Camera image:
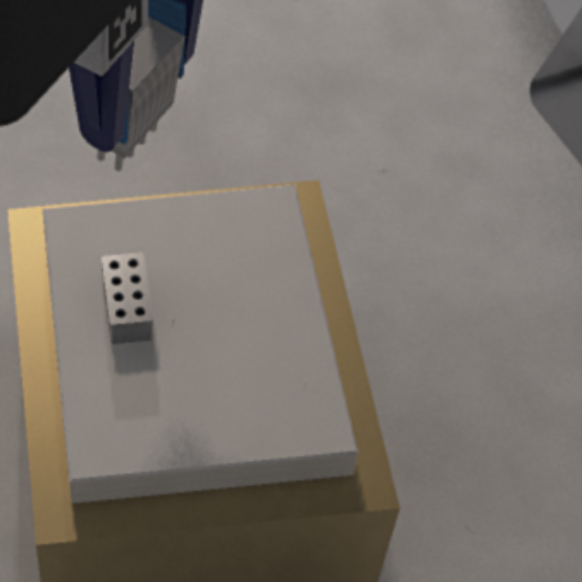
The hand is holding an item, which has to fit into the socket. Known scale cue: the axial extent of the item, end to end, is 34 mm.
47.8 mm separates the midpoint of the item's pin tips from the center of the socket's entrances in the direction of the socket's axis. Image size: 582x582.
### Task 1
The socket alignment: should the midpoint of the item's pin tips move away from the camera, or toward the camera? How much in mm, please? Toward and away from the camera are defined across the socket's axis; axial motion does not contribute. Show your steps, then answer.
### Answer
Tip at (126, 143), socket at (127, 287)
Gap along the axis ≈ 47.8 mm
Pushed straight in, it lands at (128, 253)
Its miss has a component of 34.4 px away from the camera
Scale that way ≈ 3.13 px/mm
Offset = 34.4 / 3.13 = 11.0 mm
Answer: Toward, 11.0 mm
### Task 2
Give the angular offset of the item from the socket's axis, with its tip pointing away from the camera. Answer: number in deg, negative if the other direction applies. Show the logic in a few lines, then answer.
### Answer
If it were straight, the item would be seen about 39° from end-on
It's seen about 38° from end-on
Its back end leans 39 - 38 = 1° toward the camera, so its tip points away from the camera
Answer: 1
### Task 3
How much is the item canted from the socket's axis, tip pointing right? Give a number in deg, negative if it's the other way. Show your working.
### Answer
Tip at (126, 143)
30 mm back along its center line: (137, 63)
If it were straight, that would be at (126, 61)
The difference has a component of 11.7 px right
At about 4.35 px/mm, that's 11.7 / 4.35 = 2.7 mm
Its back end leans asin(2.7 / 30) = 5° that way, so its tip points left
Answer: -5
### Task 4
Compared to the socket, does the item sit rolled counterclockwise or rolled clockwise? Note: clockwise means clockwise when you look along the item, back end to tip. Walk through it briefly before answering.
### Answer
Across its tip, its midline runs from (115, 136) to (138, 149)
Matched to the socket, that would run from (113, 143) to (140, 142)
So it's rolled about 41° clockwise
Answer: Clockwise
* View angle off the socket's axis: 33°
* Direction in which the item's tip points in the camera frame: [-0.05, 0.62, 0.78]
